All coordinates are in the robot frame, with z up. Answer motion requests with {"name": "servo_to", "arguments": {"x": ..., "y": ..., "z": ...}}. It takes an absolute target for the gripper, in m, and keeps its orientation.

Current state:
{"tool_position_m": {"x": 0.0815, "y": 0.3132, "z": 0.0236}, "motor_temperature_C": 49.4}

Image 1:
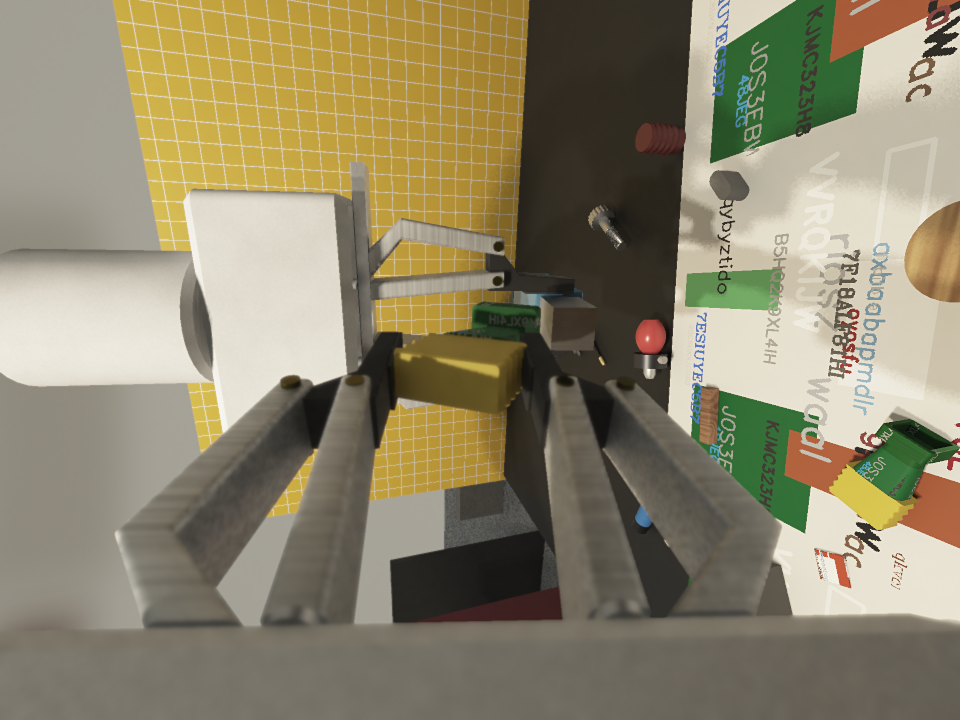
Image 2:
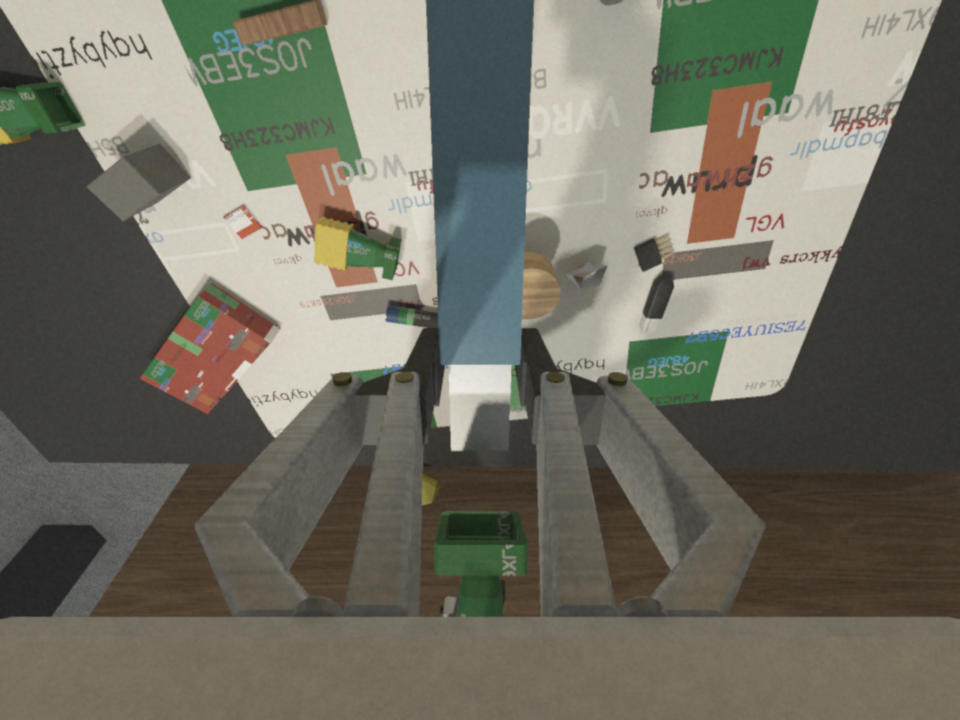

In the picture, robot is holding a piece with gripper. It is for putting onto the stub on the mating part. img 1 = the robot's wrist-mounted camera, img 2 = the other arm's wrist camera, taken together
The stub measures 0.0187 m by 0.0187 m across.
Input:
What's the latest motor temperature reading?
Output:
49.4 C
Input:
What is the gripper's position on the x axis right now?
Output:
0.0815
